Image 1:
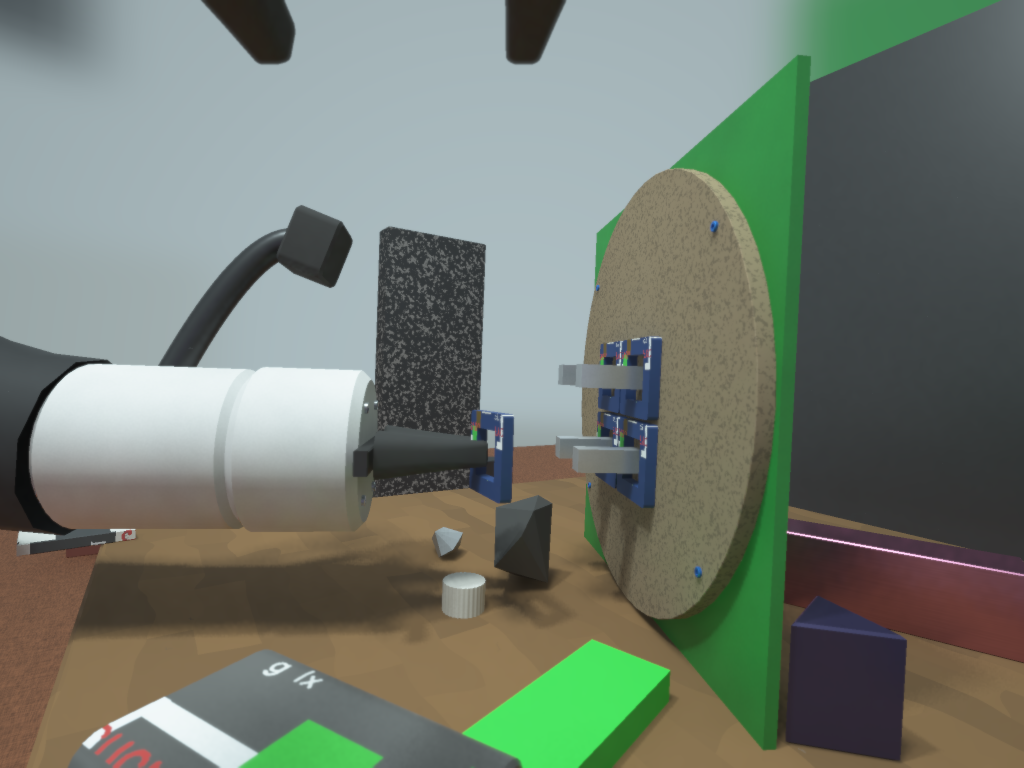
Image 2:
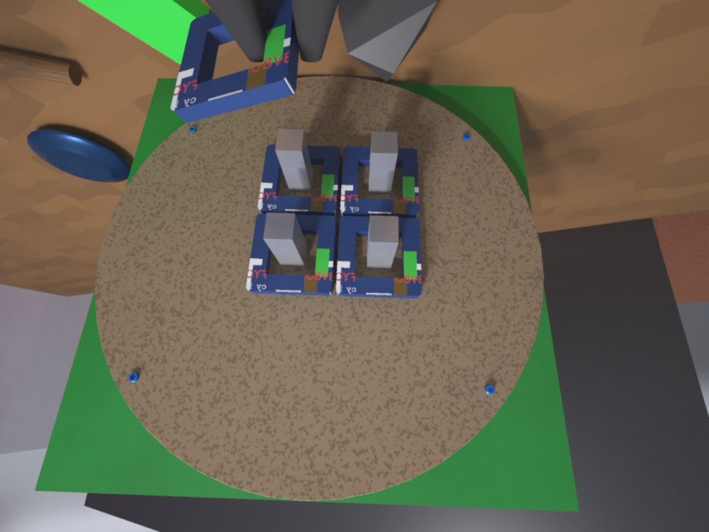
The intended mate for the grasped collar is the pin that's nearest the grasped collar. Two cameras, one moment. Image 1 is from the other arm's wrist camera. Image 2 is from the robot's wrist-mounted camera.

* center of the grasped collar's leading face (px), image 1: [495, 453]
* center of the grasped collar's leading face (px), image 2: [244, 61]
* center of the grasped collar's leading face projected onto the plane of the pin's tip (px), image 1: [578, 455]
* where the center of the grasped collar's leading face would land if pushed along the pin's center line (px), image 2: [273, 145]
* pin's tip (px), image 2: [289, 139]
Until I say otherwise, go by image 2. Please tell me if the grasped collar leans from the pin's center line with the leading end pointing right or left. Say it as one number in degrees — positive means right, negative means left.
16
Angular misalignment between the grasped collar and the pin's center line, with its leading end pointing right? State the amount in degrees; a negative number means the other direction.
16
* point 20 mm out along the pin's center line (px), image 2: [279, 103]
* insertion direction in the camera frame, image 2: [0.00, 0.33, 0.94]
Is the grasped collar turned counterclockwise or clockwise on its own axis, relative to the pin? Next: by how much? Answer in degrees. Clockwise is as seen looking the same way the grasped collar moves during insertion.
counterclockwise, 2°
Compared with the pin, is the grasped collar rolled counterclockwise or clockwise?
counterclockwise
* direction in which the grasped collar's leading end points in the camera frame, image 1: [0.91, 0.03, 0.41]
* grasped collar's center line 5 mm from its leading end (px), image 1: [486, 453]
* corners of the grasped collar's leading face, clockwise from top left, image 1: [482, 410], [514, 414], [511, 503], [479, 487]
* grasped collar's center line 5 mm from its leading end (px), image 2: [234, 47]
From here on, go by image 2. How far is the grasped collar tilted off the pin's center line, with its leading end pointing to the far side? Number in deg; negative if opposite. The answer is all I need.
-6
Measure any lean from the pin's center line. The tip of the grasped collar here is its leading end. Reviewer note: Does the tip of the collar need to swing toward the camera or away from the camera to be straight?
The tip needs to swing 6° away from the camera.
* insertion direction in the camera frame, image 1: [0.99, 0.03, 0.13]
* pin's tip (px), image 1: [575, 459]
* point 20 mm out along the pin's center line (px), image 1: [534, 458]
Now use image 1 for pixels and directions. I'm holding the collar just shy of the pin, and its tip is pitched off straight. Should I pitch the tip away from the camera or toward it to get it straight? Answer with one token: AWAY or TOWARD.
TOWARD
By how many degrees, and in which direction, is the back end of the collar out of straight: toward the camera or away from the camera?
17°, toward the camera
